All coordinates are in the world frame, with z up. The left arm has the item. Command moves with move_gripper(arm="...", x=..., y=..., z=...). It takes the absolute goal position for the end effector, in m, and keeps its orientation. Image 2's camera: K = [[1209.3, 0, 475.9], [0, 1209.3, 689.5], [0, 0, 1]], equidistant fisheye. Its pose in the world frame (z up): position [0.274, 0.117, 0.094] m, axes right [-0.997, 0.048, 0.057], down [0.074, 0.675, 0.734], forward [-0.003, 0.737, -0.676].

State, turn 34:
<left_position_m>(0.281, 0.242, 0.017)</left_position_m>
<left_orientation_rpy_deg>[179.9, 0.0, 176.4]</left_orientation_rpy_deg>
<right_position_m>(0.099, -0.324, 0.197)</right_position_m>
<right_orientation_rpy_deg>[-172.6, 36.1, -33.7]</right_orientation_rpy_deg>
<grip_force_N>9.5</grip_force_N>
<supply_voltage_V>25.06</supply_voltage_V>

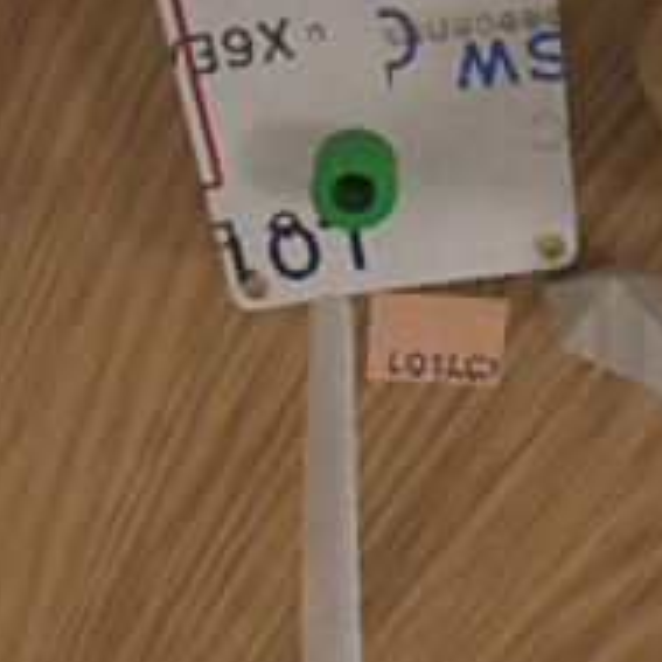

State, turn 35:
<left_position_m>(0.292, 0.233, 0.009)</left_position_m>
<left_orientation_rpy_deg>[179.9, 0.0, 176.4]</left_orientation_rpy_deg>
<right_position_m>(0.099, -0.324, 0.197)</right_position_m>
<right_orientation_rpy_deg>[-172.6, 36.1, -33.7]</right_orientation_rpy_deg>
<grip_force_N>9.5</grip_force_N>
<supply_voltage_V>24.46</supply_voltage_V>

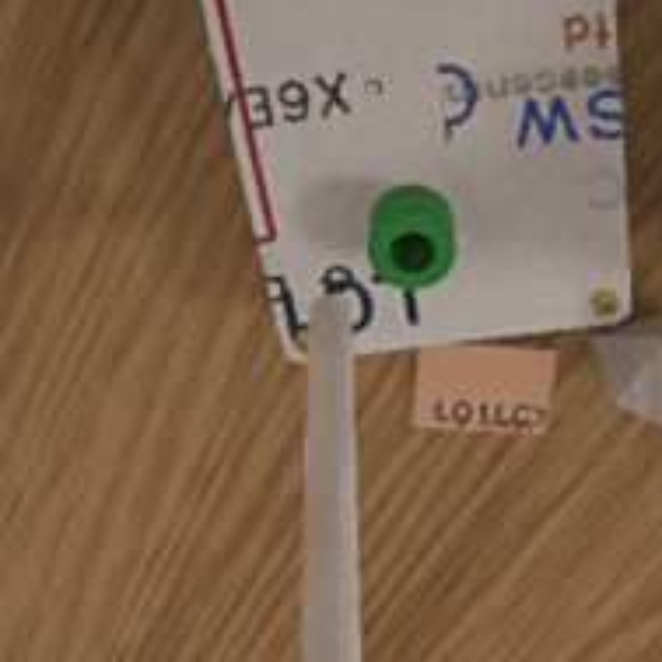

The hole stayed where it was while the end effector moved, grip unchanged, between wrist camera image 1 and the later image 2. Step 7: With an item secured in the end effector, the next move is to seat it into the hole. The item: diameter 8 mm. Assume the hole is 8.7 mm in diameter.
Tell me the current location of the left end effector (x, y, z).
(0.292, 0.233, 0.009)
